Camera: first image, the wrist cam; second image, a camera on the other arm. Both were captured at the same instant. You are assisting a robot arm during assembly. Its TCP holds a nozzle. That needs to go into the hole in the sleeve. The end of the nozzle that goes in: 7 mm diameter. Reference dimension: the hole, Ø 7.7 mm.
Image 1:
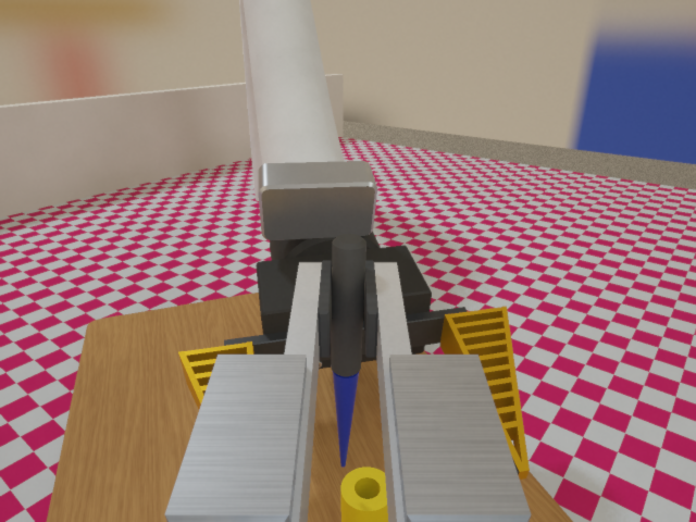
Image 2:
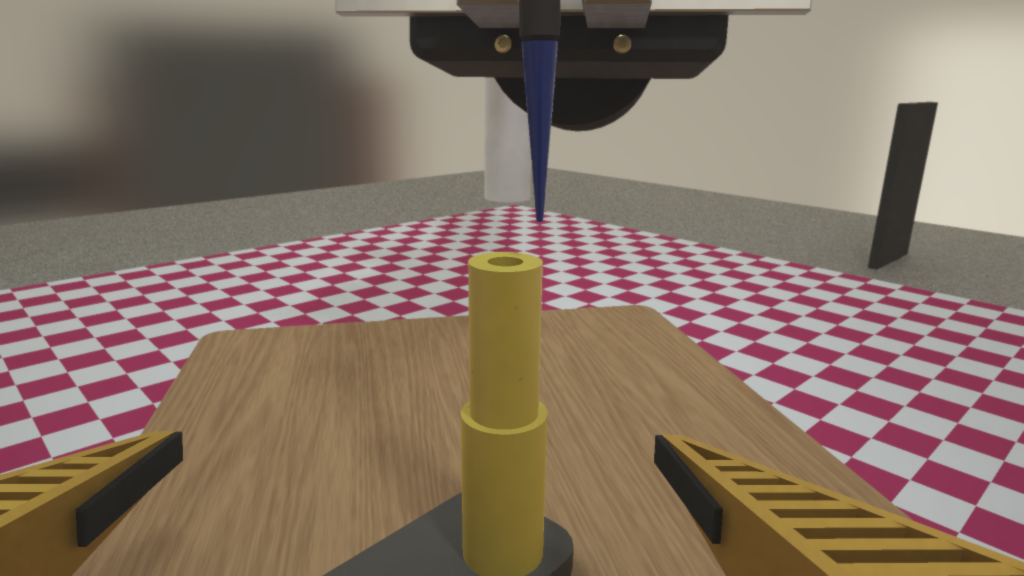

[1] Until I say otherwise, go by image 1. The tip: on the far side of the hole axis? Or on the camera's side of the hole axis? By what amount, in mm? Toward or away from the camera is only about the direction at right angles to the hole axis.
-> 0 mm

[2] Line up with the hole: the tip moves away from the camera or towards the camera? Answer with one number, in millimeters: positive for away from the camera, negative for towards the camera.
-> 0

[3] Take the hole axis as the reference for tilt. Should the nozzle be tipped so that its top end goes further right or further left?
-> left

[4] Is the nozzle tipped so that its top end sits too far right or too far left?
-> right

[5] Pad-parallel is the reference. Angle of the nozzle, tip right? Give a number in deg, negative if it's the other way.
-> -1

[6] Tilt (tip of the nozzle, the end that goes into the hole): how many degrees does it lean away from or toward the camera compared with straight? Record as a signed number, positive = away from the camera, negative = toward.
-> 2°

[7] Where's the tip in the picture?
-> [343, 465]

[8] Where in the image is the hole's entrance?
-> [367, 488]

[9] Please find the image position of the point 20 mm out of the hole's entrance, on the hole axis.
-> [368, 436]

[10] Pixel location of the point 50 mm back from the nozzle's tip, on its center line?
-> [347, 319]

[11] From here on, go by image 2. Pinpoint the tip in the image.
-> [539, 221]

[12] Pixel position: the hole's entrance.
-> [505, 261]

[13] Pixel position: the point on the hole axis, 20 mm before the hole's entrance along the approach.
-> [506, 166]

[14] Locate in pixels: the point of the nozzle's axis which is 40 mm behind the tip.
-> [539, 12]

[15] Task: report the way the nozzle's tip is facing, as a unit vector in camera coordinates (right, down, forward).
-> [0.01, 0.96, 0.28]

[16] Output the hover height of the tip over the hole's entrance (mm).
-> 9 mm

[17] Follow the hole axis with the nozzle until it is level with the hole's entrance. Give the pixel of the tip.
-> [538, 263]

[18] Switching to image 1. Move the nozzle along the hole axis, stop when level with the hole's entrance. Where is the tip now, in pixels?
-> [343, 487]

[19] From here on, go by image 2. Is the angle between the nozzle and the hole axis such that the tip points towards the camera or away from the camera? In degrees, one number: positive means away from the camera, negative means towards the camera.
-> -2

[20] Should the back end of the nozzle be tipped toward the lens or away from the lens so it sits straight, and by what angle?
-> Toward the lens, 2°
